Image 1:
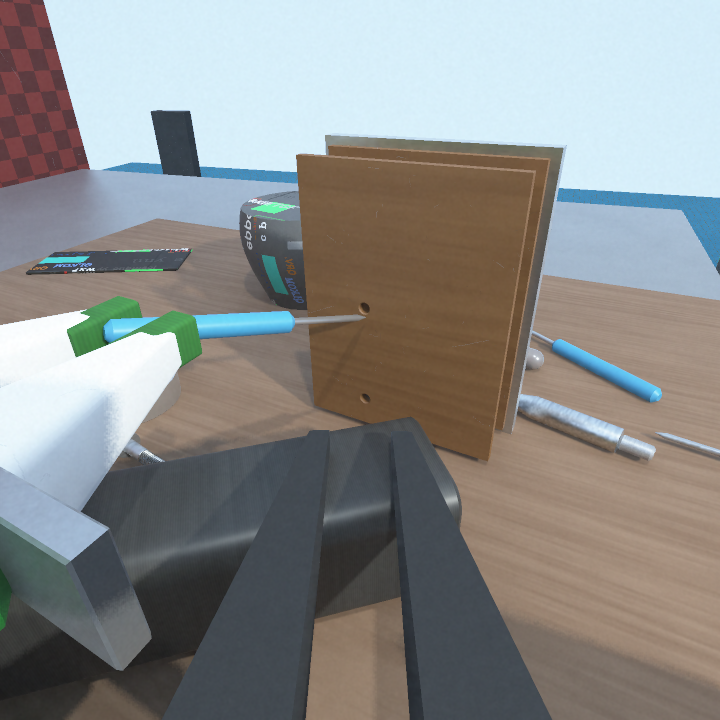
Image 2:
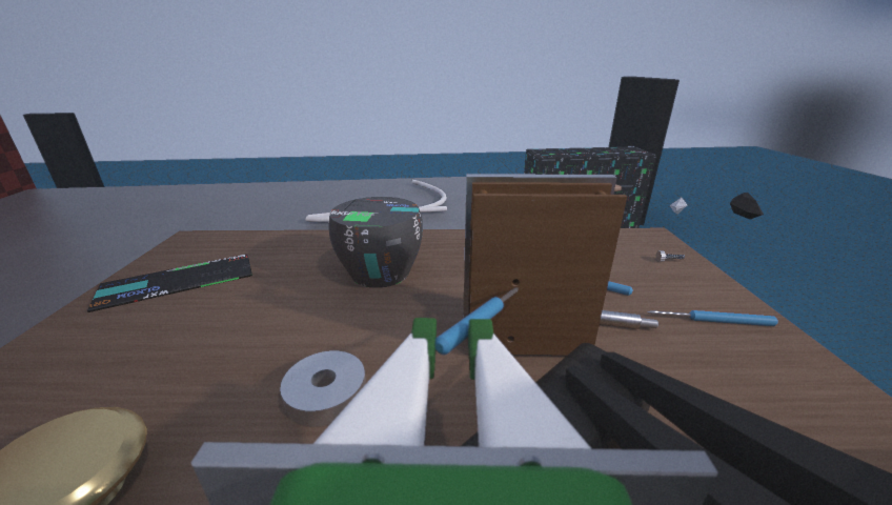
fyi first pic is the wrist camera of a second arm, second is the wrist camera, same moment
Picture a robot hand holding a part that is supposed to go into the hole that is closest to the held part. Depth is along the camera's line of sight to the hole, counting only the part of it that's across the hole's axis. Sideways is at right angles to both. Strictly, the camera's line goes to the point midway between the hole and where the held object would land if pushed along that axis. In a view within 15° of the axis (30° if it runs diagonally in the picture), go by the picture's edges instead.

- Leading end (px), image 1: (365, 317)
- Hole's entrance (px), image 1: (364, 308)
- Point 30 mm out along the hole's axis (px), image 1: (315, 348)
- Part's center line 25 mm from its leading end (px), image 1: (298, 321)
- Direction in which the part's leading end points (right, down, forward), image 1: [0.84, -0.10, 0.54]
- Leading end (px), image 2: (517, 287)
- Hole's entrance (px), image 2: (515, 282)
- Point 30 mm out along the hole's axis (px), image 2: (525, 317)
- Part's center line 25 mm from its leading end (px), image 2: (499, 302)
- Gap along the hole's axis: 1 mm
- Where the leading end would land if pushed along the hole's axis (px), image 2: (517, 286)
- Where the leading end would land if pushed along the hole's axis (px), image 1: (367, 315)
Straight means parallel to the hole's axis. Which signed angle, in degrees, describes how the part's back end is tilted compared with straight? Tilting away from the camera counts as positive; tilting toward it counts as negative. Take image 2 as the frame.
-22°
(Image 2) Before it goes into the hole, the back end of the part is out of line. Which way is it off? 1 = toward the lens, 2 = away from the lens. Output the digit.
1
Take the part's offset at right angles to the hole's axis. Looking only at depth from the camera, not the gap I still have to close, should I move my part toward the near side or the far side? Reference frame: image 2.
Toward the near side.
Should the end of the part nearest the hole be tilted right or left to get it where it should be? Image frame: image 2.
left
